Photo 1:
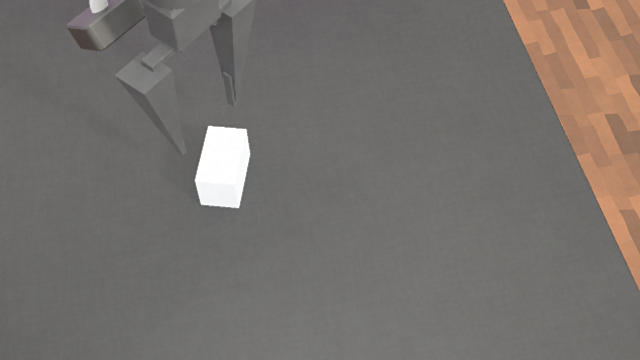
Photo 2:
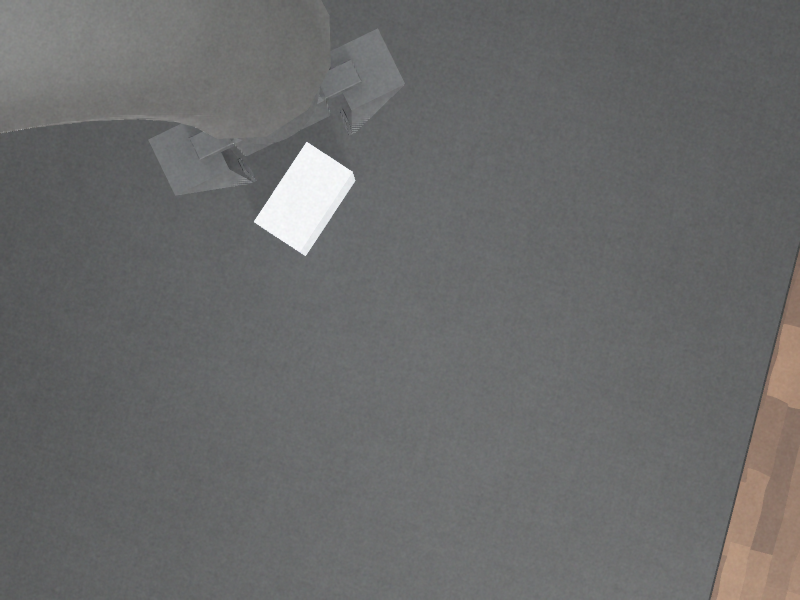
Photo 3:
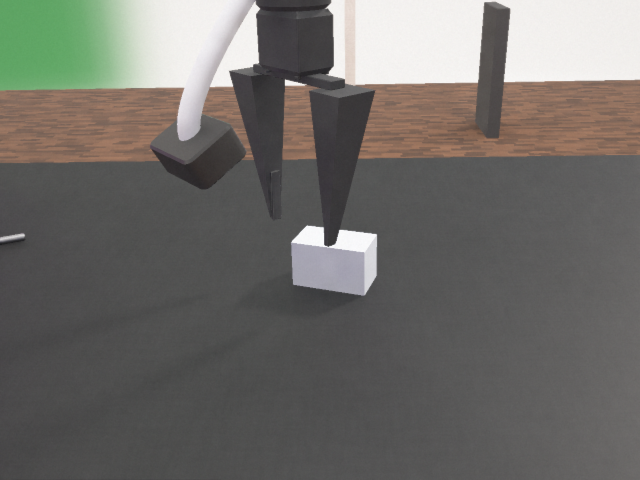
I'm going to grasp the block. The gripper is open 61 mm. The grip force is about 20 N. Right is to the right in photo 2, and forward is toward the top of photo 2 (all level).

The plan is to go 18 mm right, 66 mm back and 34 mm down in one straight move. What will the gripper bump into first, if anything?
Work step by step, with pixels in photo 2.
Path of the gripper's tip: (300, 152) to (334, 267)
Height above the table: 46 mm to 12 mm
After 22 mm, a finger hits the block at (265, 215).
Answer: The block
